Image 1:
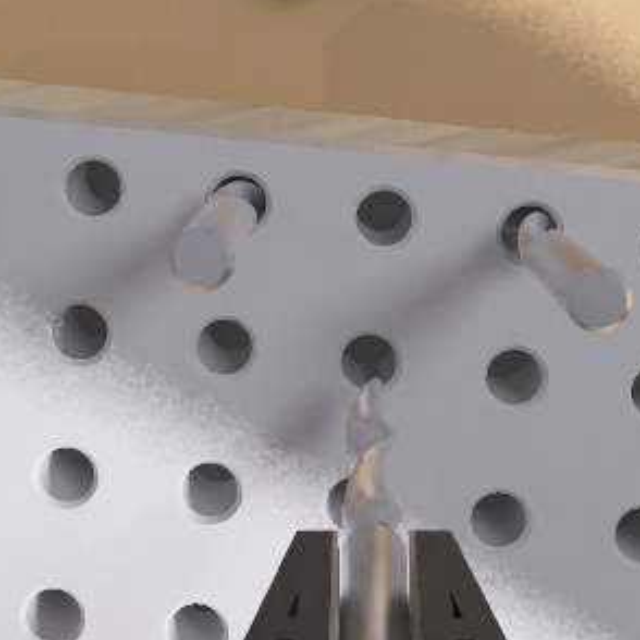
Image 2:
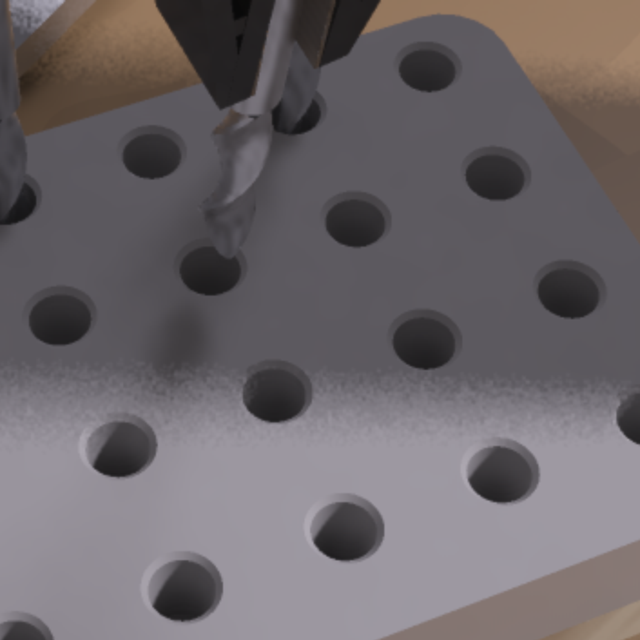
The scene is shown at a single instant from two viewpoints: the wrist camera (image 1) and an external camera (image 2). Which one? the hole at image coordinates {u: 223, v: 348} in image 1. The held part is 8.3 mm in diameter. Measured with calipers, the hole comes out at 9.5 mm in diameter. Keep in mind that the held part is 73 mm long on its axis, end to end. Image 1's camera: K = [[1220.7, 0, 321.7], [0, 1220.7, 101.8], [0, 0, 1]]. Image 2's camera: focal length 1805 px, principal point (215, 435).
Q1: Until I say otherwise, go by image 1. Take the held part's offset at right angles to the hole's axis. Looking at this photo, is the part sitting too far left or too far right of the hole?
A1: It's sitting too far right.

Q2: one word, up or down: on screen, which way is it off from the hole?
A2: down

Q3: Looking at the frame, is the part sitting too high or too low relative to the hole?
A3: Too low

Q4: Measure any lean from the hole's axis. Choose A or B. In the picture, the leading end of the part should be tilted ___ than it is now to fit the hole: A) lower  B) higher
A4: A

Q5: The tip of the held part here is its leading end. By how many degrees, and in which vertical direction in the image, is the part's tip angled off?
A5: 11° up

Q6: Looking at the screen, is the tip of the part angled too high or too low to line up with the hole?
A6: Too high
